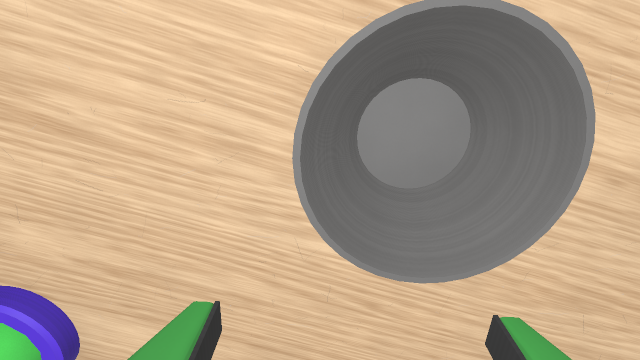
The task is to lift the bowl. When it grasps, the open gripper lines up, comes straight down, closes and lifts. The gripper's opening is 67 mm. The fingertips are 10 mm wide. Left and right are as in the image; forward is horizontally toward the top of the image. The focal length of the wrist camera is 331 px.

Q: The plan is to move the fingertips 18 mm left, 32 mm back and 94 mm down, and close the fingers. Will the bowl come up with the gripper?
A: No.

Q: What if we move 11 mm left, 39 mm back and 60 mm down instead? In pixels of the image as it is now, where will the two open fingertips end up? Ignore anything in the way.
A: (245, 285) and (389, 292)

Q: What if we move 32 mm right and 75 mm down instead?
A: (339, 196) and (485, 203)

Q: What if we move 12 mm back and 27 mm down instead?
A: (248, 285) and (445, 295)
